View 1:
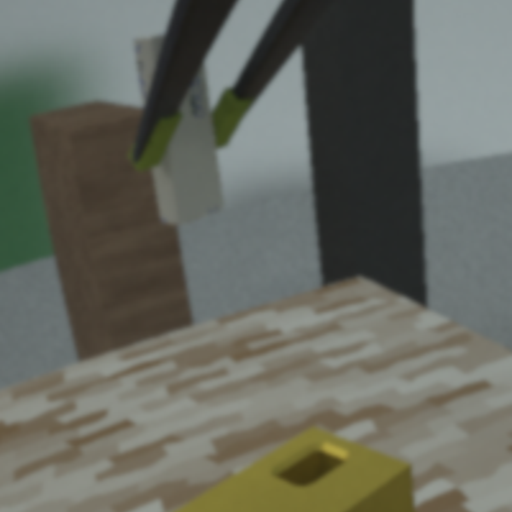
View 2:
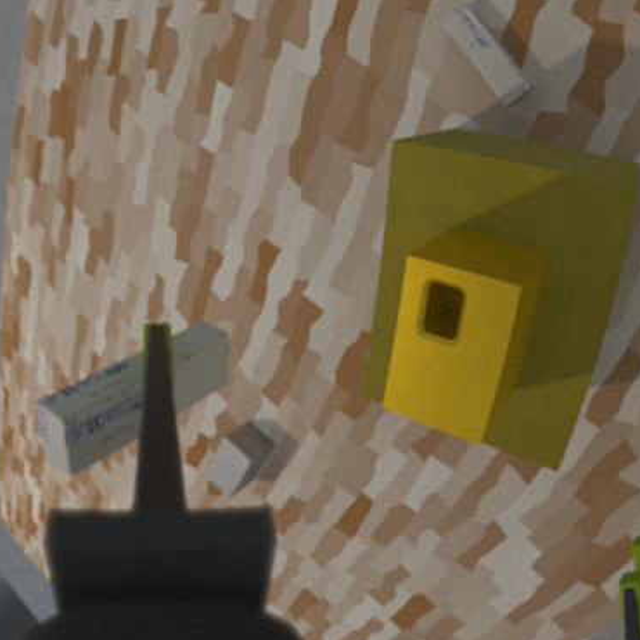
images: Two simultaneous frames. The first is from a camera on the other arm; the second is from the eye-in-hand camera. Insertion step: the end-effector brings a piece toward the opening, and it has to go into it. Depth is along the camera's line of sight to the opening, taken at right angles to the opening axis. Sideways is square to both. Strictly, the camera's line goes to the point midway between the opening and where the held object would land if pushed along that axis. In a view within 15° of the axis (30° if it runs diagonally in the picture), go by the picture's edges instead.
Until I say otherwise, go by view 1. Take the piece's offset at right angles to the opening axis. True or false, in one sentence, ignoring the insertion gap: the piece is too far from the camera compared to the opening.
True, it is too far from the camera.
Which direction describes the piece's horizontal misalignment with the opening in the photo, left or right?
Left
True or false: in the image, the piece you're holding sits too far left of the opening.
True
